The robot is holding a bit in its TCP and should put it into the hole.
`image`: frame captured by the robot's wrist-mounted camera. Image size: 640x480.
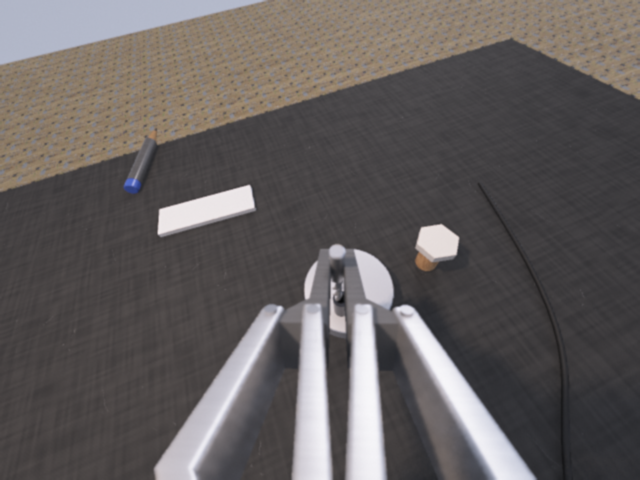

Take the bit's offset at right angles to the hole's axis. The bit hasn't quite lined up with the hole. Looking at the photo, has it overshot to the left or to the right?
It has overshot to the left.
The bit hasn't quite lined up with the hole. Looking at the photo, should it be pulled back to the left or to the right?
It should be pulled back to the right.
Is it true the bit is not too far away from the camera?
Yes
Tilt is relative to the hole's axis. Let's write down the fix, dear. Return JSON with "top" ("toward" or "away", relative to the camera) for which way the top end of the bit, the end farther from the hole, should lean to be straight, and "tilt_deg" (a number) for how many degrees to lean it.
{"top": "away", "tilt_deg": 7}
